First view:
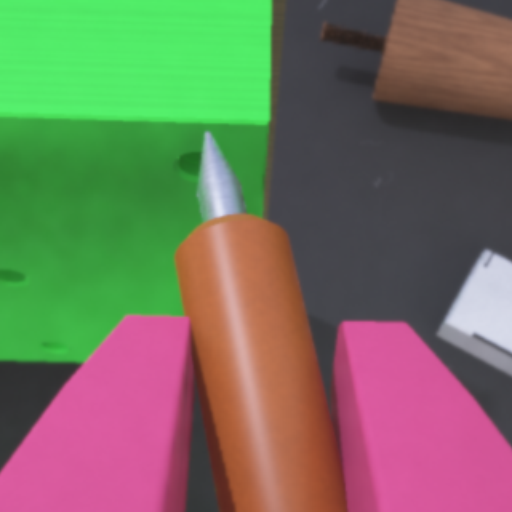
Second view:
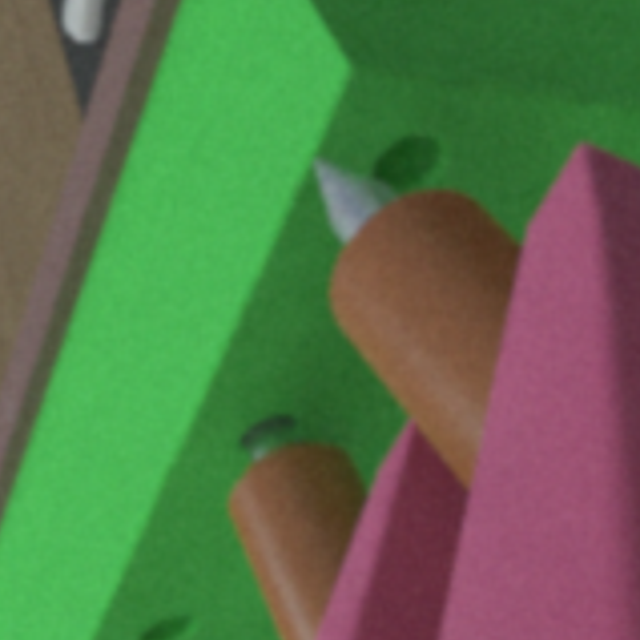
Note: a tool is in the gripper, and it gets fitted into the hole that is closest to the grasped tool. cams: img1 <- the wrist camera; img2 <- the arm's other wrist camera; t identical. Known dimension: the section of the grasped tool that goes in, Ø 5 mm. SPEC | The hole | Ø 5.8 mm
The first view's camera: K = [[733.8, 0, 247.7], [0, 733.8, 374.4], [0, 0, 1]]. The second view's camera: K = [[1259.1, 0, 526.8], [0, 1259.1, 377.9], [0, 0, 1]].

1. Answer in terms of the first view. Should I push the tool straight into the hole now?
Not yet. Swing the tool's tail end 12° left, pivoting on its tip. Shift the tool 0.7 mm left and 10.3 mm farther from the camera. Then guide it straight in.
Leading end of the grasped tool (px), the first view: (207, 133)
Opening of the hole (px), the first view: (199, 168)
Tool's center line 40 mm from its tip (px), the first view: (276, 467)
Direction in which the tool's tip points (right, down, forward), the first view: [-0.19, -0.93, 0.31]
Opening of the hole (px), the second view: (411, 166)
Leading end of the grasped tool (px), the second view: (319, 161)
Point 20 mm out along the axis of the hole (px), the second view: (518, 342)
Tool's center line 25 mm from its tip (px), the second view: (485, 349)
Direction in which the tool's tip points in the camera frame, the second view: [-0.53, -0.58, 0.62]
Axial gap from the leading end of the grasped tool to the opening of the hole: 2.2 mm
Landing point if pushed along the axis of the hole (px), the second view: (308, 142)
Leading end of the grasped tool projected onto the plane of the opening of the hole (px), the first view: (208, 117)

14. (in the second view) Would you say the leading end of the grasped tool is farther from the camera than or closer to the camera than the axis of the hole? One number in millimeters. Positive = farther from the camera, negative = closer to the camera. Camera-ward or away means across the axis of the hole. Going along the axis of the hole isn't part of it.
-8.3

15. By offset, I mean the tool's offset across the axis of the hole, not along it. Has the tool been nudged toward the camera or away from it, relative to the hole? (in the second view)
Toward it

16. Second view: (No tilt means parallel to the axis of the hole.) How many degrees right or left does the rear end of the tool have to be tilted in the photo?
8° left.
